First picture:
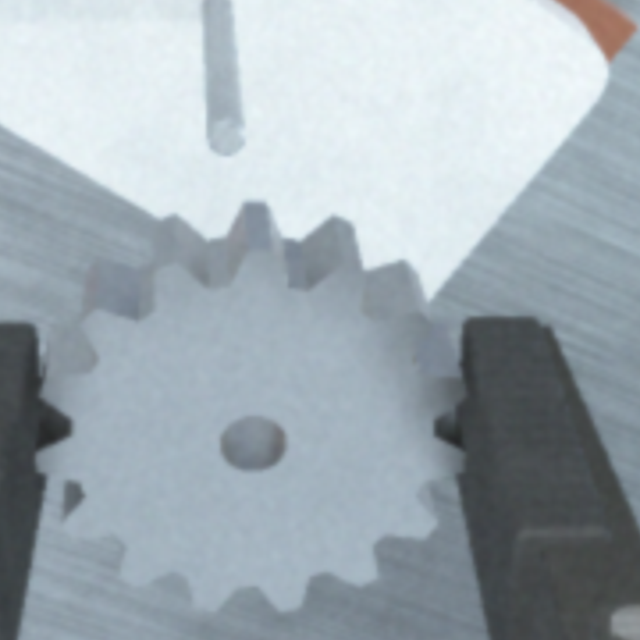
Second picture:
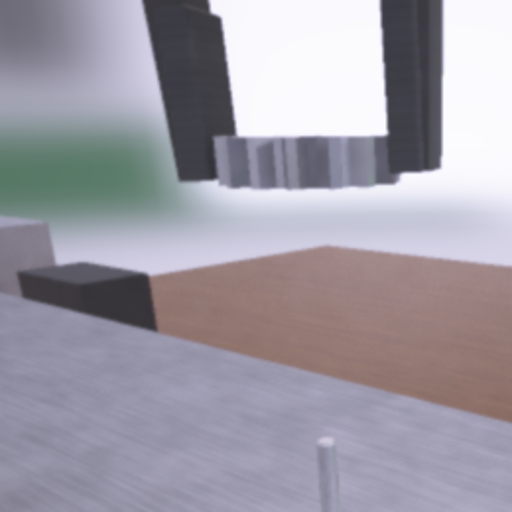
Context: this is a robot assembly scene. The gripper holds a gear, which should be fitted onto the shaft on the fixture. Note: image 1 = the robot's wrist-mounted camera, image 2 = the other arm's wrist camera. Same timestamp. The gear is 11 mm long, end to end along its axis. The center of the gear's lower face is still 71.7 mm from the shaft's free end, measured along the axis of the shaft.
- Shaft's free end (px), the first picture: [226, 139]
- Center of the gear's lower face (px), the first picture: [248, 387]
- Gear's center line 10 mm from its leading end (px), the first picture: [252, 436]
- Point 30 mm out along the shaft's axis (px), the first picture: [233, 227]
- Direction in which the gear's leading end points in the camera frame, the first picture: [-0.04, -0.49, 0.87]
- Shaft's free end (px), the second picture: [326, 440]
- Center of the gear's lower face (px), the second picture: [311, 183]
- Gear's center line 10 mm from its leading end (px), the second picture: [308, 141]
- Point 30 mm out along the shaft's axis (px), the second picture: [319, 341]
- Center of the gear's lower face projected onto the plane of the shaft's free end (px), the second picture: [327, 439]
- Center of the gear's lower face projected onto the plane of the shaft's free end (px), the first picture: [229, 135]
